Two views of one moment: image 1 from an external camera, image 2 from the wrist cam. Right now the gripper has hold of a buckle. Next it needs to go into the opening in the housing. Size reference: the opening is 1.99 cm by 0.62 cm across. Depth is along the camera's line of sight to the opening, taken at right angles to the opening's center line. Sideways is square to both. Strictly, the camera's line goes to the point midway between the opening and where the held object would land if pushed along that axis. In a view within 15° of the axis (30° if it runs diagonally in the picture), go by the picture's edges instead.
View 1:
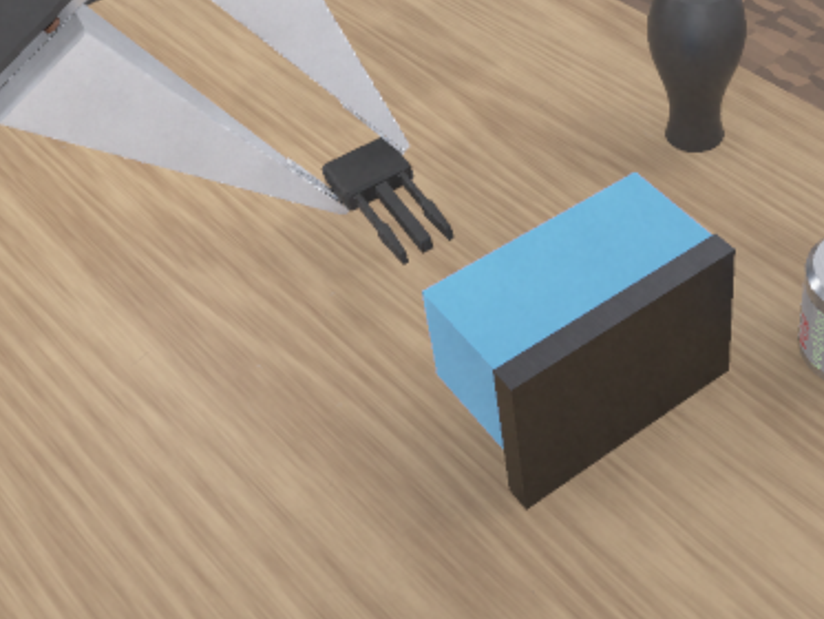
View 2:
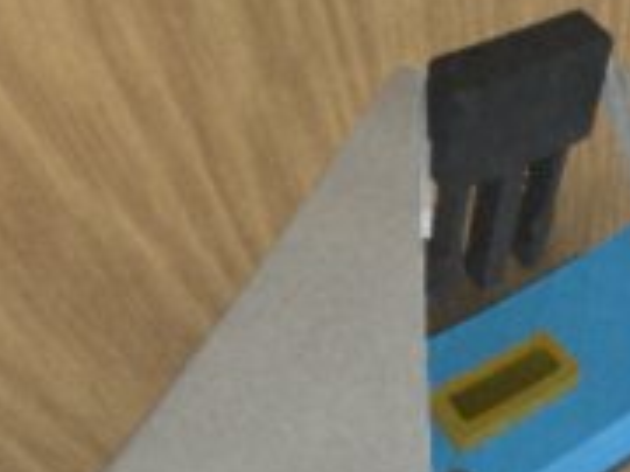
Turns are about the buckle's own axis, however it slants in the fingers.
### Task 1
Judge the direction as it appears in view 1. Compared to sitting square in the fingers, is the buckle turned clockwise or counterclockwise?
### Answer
Clockwise
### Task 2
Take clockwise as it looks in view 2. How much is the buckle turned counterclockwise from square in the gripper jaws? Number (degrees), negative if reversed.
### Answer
28
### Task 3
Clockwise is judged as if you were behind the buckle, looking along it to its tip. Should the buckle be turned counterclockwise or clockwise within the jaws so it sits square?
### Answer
Clockwise
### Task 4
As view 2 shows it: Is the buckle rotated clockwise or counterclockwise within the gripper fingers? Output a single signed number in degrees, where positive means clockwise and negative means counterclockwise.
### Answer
-28
